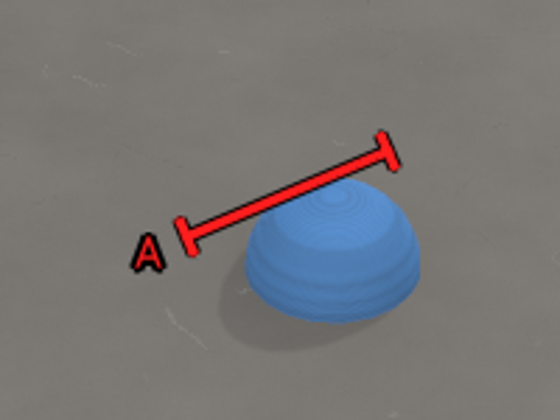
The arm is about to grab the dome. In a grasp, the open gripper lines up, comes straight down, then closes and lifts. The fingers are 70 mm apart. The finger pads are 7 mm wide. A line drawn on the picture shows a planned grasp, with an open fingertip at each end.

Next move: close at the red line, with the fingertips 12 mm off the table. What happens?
A finger catches its edge, and pushes it aside.
